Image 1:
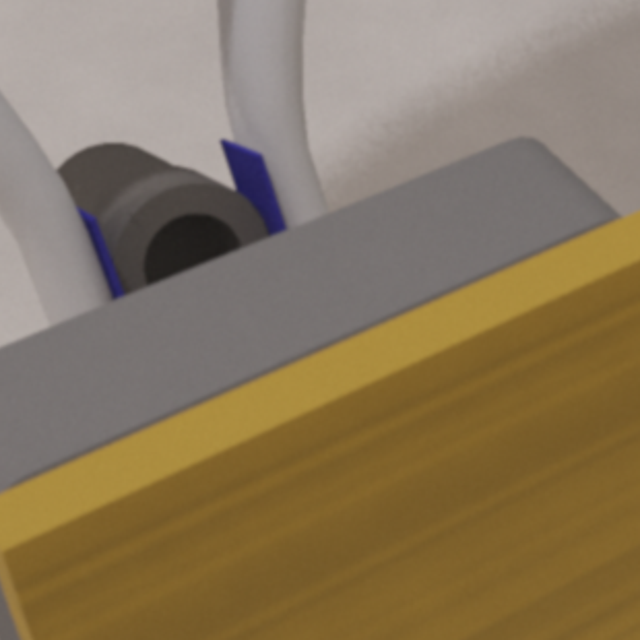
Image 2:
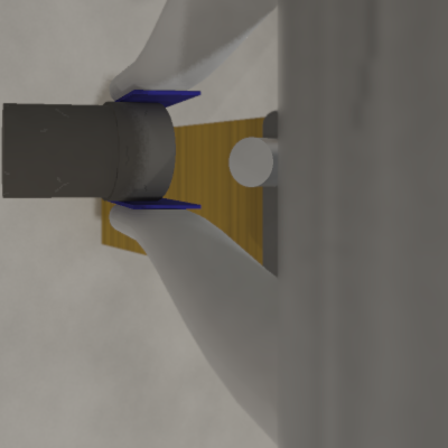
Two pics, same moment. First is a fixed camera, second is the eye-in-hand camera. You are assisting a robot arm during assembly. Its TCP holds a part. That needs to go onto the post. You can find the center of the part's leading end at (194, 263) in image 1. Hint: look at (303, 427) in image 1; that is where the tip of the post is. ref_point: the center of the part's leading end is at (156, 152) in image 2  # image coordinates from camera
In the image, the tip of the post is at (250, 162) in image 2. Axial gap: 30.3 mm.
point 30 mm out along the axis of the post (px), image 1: (182, 276)
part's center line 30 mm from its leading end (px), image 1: (113, 212)
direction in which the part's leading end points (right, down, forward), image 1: [0.57, 0.25, -0.79]
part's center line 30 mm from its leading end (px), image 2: (6, 150)
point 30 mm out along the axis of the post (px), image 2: (153, 161)
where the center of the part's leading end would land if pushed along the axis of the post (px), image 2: (253, 154)
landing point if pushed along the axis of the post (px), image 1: (318, 414)
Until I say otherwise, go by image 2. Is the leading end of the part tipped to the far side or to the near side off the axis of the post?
near side
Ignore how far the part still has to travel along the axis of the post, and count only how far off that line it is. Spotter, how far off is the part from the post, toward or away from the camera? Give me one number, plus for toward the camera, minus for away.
+0.9 mm
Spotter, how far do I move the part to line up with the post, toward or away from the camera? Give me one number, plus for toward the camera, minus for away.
-0.9 mm
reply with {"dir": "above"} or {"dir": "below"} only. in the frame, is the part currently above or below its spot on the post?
{"dir": "above"}
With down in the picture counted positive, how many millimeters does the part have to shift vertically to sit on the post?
1.9 mm
